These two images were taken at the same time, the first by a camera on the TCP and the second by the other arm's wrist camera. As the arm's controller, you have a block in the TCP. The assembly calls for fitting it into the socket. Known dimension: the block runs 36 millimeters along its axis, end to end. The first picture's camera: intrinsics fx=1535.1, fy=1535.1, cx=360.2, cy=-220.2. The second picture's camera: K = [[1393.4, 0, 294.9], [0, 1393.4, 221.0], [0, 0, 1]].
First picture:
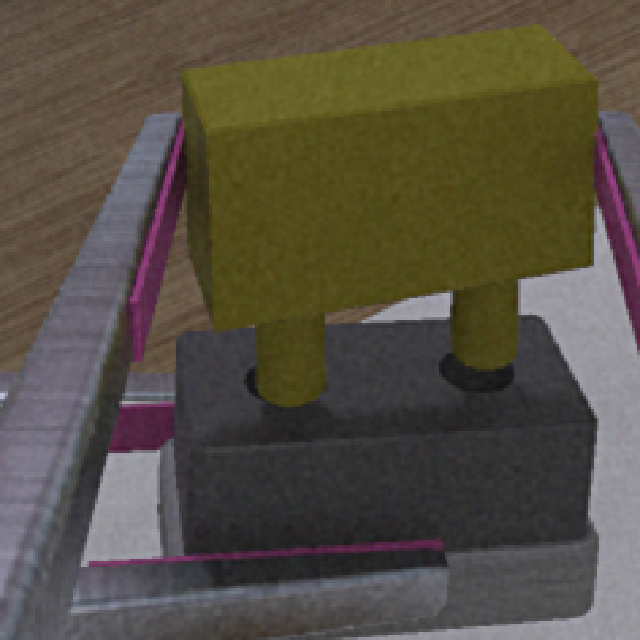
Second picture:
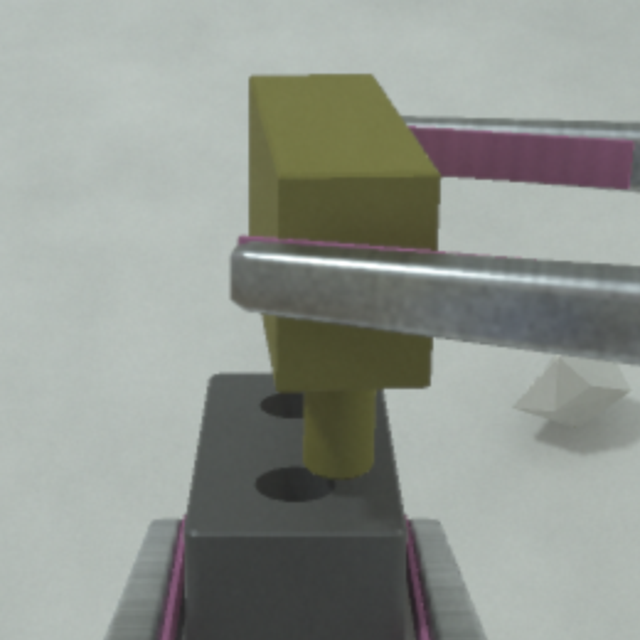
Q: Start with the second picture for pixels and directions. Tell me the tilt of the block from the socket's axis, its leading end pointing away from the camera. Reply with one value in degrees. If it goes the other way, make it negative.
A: 4
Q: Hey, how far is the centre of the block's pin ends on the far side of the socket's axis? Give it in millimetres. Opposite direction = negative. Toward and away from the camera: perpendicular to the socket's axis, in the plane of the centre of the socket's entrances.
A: 0
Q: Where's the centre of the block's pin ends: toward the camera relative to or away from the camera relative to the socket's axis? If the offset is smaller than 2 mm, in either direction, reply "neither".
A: neither
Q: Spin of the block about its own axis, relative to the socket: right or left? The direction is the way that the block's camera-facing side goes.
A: right
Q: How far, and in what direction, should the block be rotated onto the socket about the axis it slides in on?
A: 6 degrees clockwise
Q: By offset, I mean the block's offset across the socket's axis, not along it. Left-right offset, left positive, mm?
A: -4 mm
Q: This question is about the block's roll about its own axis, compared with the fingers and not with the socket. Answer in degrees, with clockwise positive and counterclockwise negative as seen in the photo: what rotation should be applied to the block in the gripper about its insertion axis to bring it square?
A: +17°
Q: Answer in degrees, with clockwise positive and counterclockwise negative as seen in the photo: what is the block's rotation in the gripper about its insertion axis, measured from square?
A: -17°
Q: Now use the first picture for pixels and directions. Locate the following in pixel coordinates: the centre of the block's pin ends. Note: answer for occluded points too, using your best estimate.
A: (389, 370)
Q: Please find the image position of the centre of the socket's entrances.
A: (381, 375)
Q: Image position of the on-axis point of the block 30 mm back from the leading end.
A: (388, 123)
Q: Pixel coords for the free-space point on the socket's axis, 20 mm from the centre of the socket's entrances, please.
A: (392, 214)
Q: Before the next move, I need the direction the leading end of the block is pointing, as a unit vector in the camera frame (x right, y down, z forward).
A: [0.01, 0.97, 0.24]
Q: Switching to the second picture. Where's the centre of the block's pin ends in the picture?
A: (325, 418)
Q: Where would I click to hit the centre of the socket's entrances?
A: (295, 441)
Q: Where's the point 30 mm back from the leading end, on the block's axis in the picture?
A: (331, 169)
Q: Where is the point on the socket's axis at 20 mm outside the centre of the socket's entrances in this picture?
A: (295, 276)
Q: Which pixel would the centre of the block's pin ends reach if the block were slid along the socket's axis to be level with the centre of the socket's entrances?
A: (325, 441)
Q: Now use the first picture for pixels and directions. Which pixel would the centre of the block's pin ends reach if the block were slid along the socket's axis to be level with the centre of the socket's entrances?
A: (388, 393)
